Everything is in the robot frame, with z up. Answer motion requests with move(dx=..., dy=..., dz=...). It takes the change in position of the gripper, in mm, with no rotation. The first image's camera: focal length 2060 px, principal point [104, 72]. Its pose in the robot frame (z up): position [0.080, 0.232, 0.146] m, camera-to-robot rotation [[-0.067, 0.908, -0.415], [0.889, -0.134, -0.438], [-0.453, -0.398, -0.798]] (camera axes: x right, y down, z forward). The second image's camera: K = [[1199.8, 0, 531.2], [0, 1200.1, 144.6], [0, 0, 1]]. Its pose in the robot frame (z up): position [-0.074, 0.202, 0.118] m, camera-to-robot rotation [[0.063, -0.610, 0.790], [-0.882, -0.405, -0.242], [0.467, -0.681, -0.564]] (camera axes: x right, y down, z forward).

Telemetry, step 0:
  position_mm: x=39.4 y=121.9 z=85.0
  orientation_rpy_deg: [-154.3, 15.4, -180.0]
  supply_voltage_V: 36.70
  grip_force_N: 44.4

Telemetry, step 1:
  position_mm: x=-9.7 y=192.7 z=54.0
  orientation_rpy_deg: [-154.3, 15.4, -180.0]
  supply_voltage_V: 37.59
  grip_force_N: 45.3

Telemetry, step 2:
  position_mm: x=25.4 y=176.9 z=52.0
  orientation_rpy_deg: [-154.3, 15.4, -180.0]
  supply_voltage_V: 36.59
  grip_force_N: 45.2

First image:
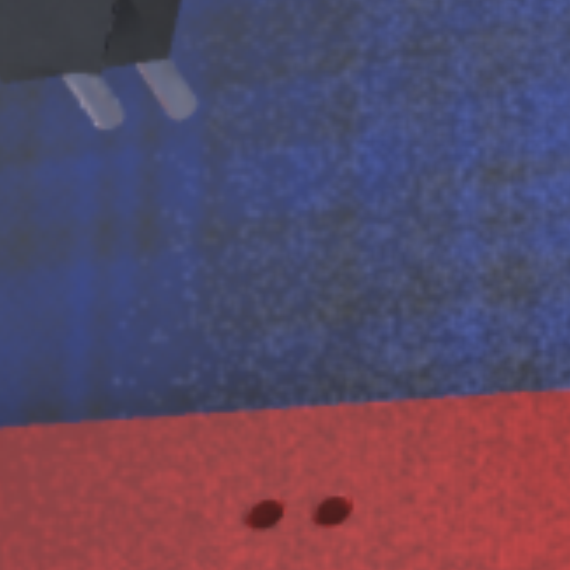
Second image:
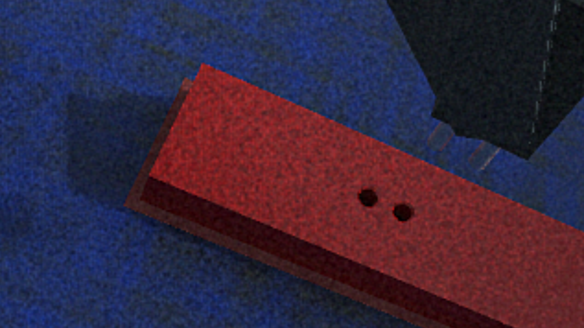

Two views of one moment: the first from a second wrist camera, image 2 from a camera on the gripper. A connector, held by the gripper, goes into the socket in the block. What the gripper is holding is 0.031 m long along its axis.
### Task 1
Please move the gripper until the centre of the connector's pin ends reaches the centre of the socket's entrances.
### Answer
move(dx=18.9, dy=-0.2, dz=-27.3)

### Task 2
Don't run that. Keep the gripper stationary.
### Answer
move(dx=0.0, dy=0.0, dz=0.0)

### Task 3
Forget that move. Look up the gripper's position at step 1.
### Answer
x=-9.7 y=192.7 z=54.0

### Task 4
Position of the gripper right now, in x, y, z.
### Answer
x=25.4 y=176.9 z=52.0
